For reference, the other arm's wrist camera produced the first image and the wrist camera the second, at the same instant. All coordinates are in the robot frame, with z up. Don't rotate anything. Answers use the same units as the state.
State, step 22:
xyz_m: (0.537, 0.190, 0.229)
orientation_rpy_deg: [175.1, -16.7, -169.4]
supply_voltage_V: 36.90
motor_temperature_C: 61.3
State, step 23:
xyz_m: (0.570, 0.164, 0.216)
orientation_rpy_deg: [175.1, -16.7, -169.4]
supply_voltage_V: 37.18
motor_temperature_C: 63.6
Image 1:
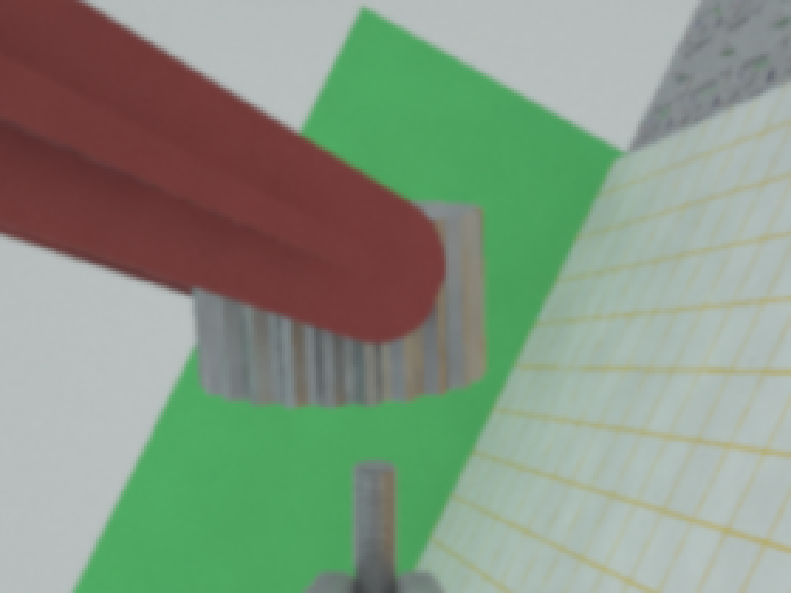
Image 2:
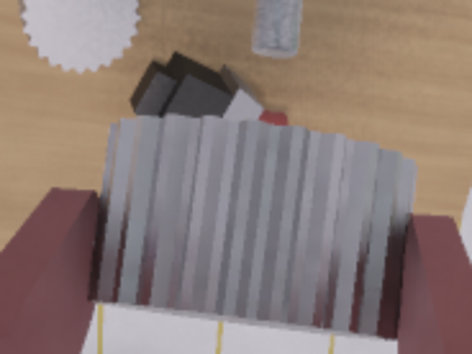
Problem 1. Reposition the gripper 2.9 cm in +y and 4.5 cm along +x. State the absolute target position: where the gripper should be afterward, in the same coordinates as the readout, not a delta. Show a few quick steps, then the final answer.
Now at (0.570, 0.164, 0.216)
Move by (0.045, 0.029, 0.000)
x: 0.570 + 0.045 = 0.615
y: 0.164 + 0.029 = 0.193
z: 0.216 + 0.000 = 0.216
Answer: (0.615, 0.193, 0.216)
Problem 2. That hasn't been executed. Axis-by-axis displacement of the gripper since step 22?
(0.033, -0.026, -0.013)
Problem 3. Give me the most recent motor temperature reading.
63.6 C
